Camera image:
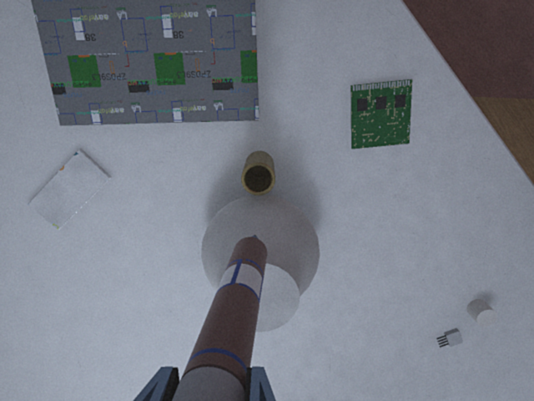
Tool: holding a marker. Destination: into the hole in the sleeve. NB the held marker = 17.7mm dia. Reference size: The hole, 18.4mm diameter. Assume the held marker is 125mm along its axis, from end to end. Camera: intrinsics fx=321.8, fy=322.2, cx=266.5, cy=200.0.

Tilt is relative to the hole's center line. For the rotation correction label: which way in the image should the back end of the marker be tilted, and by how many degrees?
Right, 4°
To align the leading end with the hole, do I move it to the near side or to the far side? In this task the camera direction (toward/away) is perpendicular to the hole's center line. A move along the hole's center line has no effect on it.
Near side
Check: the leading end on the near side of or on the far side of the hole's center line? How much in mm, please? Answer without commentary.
25.5 mm to the far side
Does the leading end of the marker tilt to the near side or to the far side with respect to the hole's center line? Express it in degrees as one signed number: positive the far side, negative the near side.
+4
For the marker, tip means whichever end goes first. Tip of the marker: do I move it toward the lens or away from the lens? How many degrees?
Toward the lens, 4°
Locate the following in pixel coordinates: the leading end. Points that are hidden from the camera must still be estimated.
(255,236)
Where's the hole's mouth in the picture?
(258,179)
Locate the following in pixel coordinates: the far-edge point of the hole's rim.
(257,192)
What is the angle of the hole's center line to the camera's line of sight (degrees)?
15
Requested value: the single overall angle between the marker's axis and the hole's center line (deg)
6
